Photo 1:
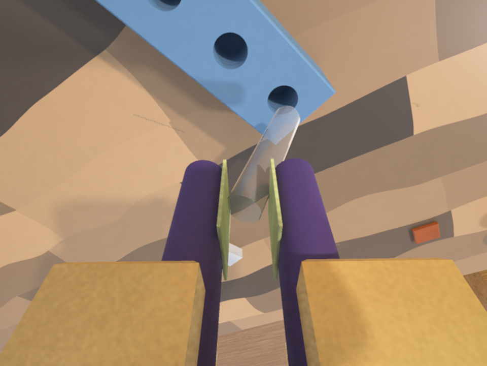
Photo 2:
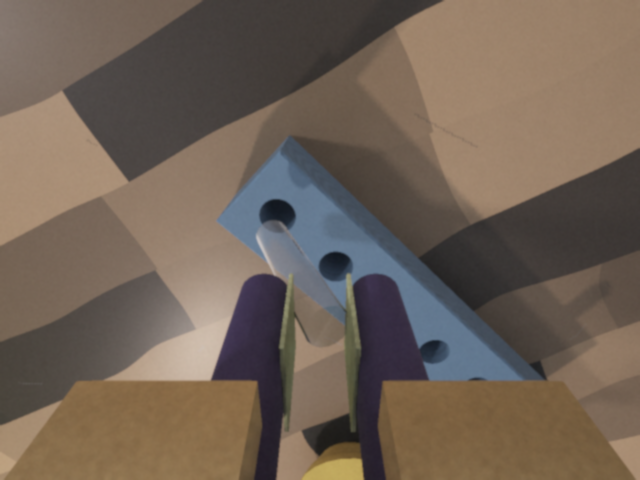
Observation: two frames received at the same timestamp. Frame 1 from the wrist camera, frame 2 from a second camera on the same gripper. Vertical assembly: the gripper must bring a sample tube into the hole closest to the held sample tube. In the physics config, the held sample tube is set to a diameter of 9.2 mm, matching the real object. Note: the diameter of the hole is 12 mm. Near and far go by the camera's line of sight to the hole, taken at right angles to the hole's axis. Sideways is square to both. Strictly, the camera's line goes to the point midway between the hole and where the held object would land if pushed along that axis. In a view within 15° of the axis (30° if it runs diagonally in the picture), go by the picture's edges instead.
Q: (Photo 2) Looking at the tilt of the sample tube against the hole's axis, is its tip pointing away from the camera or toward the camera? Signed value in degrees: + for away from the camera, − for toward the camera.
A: 9
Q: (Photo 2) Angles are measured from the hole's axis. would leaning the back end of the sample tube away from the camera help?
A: yes
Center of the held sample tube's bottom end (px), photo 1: (287, 116)
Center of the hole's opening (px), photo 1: (282, 100)
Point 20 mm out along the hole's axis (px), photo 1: (290, 127)
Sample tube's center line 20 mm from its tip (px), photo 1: (272, 148)
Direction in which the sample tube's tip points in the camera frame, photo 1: [0.34, -0.65, 0.68]
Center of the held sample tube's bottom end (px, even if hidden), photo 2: (271, 233)
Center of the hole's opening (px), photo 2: (277, 216)
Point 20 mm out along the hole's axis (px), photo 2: (267, 243)
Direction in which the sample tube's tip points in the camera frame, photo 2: [-0.34, -0.39, 0.85]
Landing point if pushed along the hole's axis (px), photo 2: (277, 216)
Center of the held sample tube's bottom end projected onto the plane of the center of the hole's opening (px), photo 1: (282, 100)
